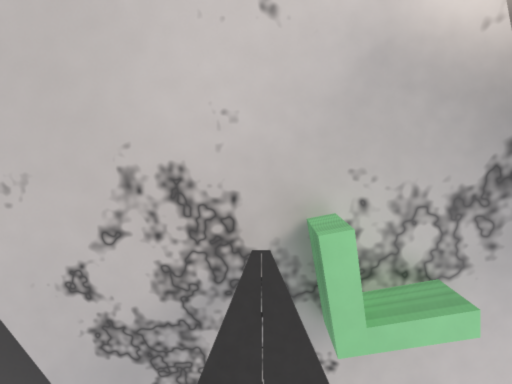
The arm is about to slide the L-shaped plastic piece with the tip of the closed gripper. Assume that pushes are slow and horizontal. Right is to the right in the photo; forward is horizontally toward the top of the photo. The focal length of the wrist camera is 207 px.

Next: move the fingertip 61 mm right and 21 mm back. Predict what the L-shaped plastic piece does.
It slides, and turns clockwise by about 10° (seen from above).
